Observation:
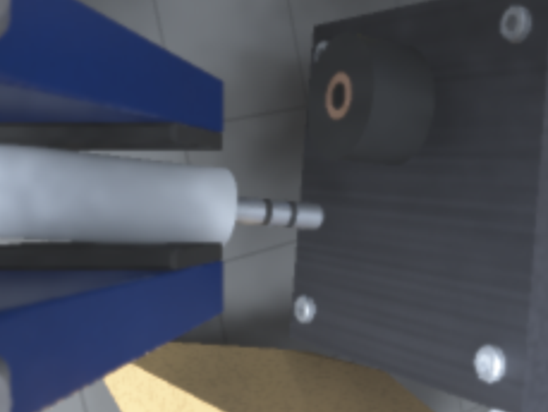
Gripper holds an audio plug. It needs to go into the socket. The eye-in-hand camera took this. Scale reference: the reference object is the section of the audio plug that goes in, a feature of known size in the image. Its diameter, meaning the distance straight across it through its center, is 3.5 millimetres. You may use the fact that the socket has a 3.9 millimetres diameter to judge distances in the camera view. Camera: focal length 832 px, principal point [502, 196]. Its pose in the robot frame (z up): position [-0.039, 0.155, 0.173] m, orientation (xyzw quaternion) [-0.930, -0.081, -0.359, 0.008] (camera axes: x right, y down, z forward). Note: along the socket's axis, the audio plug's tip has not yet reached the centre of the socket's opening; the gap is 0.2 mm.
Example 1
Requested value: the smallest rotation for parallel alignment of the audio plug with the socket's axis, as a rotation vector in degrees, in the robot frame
[0, 1, 2]

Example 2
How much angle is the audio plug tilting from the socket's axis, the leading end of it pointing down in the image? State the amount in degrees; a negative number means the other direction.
1.5

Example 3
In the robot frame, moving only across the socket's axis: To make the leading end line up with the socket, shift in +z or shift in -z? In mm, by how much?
+z, 2.3 mm

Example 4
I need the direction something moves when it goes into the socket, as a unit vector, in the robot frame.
[1.00, 0.09, 0.00]

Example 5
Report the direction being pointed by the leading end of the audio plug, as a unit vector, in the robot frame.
[1.00, 0.07, 0.03]

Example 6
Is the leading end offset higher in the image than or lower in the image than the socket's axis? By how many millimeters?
Lower, 16.7 mm

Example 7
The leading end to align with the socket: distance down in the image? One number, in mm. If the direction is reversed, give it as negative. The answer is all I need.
-16.7

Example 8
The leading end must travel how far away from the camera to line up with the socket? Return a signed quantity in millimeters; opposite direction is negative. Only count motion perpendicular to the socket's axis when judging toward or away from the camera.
-1.6

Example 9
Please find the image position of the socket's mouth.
[338, 96]

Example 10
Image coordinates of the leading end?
[319, 216]

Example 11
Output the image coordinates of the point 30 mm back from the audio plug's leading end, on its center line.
[83, 197]

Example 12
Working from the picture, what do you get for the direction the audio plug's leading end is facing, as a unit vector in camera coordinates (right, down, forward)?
[0.75, 0.09, 0.65]

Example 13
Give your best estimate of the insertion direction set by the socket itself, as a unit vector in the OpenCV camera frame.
[0.74, 0.06, 0.67]

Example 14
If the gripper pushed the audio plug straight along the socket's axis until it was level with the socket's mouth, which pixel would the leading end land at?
[320, 216]
